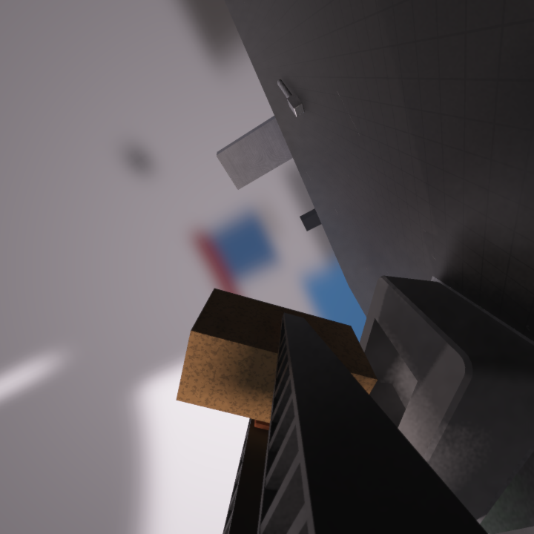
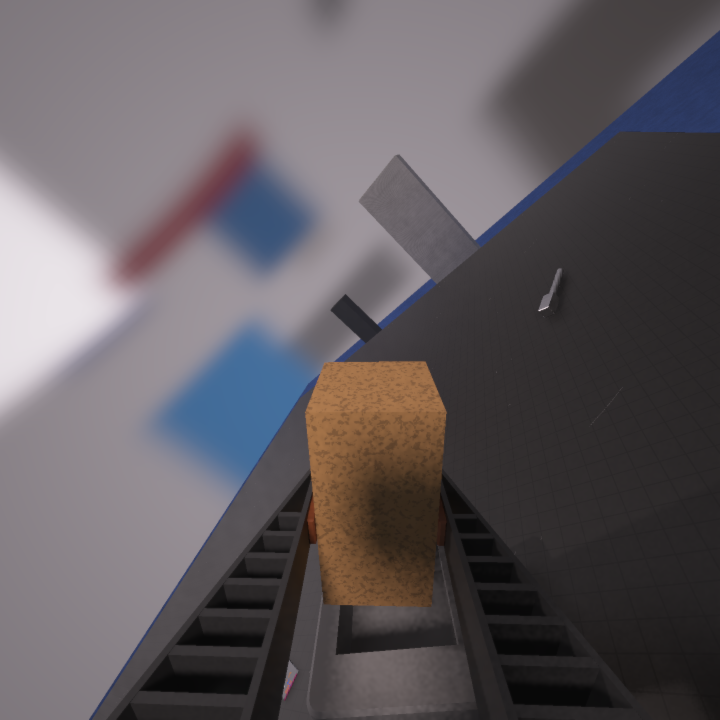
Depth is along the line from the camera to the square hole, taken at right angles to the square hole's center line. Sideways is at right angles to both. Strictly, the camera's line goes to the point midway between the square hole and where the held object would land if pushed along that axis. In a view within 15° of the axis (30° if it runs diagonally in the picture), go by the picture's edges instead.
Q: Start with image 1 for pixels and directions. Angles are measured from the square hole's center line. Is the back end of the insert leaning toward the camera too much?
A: Yes
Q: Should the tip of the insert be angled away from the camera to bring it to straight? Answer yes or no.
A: no
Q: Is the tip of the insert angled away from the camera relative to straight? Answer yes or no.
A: yes
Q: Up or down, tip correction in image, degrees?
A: Up 7°
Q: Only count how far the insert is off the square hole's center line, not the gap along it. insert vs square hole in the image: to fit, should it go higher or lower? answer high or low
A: high
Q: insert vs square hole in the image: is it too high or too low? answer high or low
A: low
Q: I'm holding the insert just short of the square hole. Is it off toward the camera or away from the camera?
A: It's off away from the camera.
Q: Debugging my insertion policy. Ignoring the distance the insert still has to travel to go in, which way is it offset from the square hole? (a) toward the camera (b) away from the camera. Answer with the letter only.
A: b
